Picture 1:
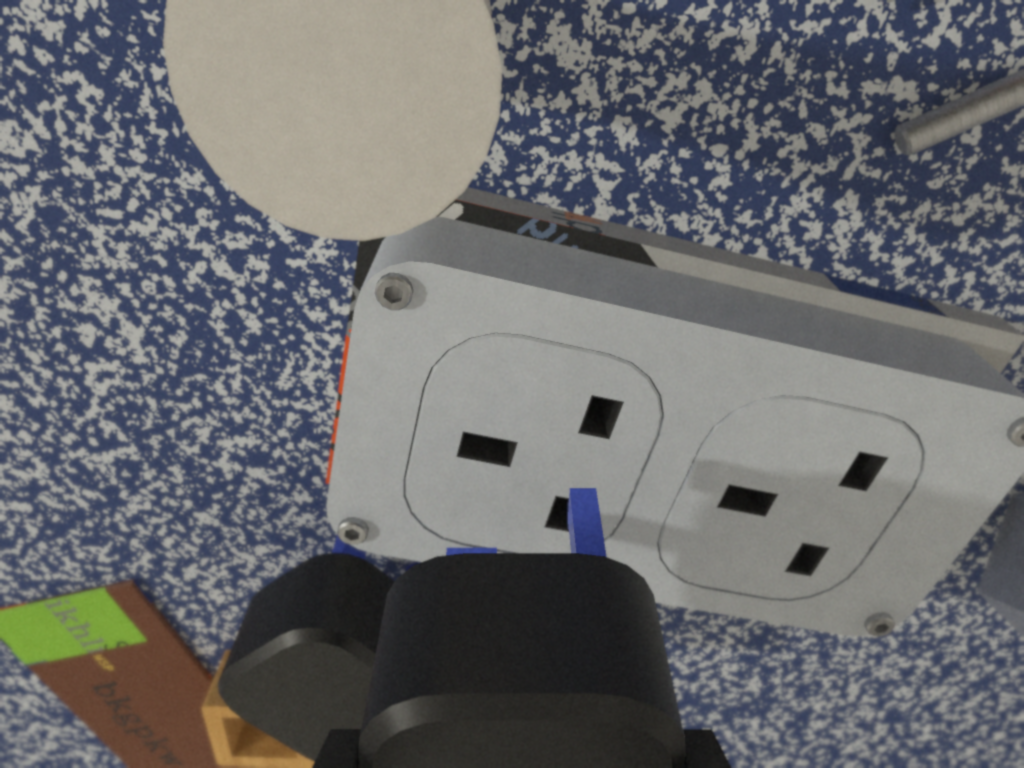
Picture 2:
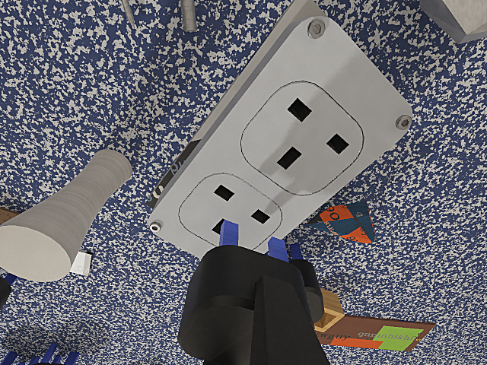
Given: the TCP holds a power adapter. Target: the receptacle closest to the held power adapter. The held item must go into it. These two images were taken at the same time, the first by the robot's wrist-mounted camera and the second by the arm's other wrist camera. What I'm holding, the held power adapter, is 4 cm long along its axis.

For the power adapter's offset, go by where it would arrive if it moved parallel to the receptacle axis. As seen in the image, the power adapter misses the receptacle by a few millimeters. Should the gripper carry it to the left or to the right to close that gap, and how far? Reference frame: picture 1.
To the right, 2.0 mm
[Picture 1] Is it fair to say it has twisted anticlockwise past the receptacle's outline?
Yes
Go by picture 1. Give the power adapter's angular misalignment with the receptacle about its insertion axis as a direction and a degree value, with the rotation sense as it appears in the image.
anticlockwise 14 deg
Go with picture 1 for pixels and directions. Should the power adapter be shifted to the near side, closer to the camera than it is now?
Yes
